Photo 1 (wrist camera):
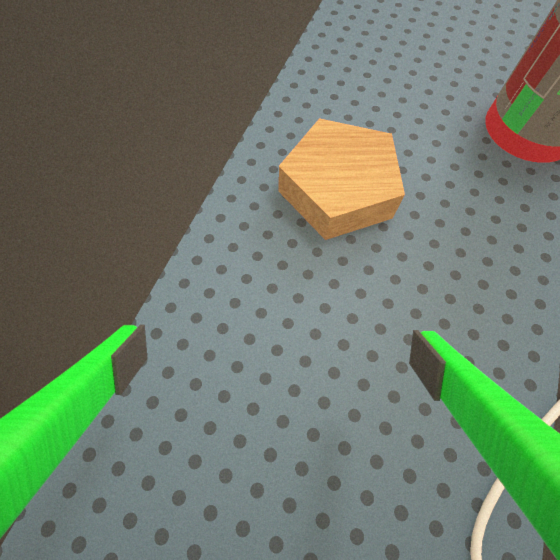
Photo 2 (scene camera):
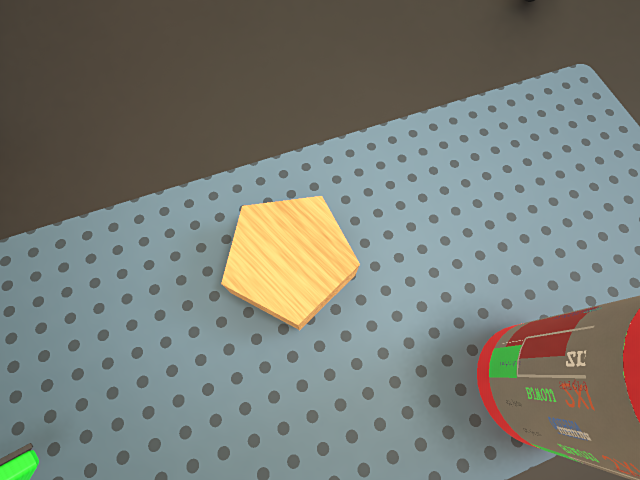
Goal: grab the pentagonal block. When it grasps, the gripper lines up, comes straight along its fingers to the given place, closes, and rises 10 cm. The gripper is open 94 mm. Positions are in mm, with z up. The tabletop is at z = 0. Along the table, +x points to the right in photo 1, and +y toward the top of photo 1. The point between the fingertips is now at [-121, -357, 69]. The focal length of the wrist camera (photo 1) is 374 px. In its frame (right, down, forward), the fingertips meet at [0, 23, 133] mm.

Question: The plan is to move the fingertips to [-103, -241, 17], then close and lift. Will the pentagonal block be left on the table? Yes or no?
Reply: Yes

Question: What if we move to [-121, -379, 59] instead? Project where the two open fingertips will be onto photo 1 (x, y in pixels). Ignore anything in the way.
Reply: [146, 407] and [409, 412]

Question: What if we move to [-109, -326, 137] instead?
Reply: [123, 125] and [543, 133]

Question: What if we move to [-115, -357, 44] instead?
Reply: [181, 357] and [406, 361]

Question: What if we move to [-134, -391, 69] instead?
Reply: [90, 445] and [385, 450]
